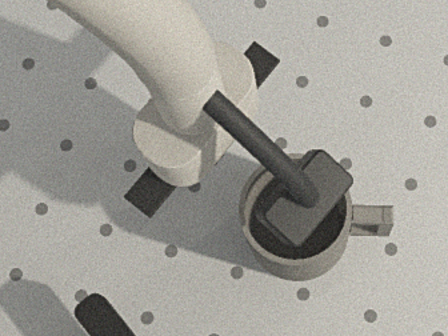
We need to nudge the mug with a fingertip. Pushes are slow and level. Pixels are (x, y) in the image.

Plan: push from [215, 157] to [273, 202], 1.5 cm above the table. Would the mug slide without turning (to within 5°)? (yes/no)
yes
